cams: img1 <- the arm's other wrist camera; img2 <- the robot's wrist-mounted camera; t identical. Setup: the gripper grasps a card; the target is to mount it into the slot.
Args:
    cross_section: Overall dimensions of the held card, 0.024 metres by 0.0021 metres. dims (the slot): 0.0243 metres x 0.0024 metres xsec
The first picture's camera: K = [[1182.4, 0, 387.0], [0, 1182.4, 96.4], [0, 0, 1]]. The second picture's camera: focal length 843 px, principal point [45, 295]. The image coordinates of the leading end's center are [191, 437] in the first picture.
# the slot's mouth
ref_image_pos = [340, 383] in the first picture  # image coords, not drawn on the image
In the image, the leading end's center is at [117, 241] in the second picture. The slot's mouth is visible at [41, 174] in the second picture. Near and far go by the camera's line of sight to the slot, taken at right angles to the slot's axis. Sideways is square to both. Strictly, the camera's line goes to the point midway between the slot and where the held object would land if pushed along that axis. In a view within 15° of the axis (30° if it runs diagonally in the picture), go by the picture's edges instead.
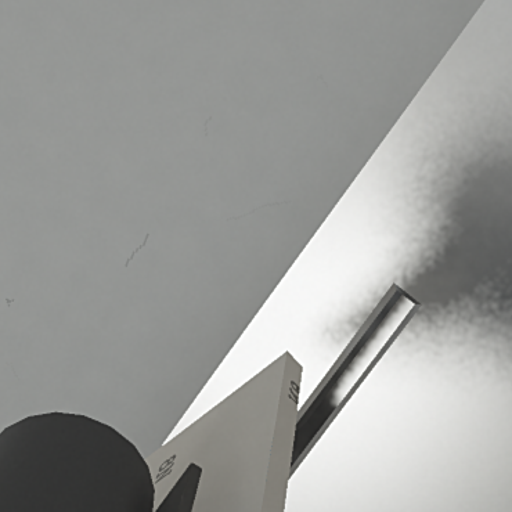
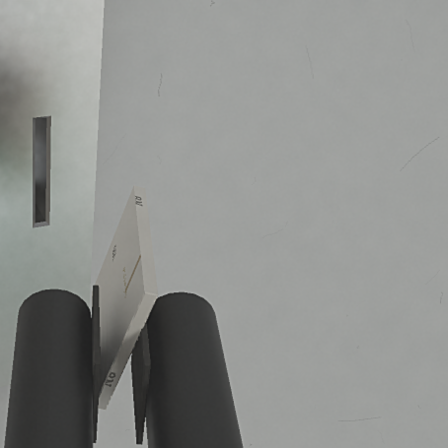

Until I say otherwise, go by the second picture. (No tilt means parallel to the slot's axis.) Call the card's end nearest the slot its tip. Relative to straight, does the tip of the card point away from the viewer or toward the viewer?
away

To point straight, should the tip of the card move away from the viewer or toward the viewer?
toward

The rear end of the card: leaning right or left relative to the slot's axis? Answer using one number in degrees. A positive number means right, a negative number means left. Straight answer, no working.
-16

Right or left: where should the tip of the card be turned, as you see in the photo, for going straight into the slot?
left

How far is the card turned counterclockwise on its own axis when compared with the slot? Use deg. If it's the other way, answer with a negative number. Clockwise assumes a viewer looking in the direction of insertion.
-16

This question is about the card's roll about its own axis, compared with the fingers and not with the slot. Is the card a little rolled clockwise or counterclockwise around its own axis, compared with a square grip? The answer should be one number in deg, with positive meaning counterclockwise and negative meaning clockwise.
-16

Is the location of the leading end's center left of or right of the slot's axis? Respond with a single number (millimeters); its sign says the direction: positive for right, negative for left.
5.3
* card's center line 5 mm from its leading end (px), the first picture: [182, 469]
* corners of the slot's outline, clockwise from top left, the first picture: [395, 291], [412, 305], [287, 472], [270, 457]
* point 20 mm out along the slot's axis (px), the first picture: [278, 444]
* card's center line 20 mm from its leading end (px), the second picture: [121, 307]
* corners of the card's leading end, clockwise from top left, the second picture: [133, 184], [145, 187], [102, 293], [91, 291]
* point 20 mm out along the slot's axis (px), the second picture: [71, 223]
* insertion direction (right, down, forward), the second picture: [-0.29, -0.58, 0.76]
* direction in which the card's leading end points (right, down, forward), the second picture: [0.04, -0.59, 0.81]
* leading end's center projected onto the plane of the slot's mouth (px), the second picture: [68, 168]
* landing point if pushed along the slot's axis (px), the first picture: [297, 351]

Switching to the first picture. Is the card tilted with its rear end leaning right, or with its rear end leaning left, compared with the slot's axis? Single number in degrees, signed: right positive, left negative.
14
